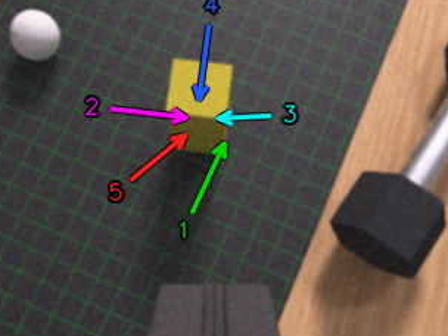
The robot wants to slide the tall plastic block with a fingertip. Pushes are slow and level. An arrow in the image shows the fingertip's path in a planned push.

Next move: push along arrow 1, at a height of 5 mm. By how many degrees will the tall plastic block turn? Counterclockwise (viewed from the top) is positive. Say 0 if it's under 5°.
19
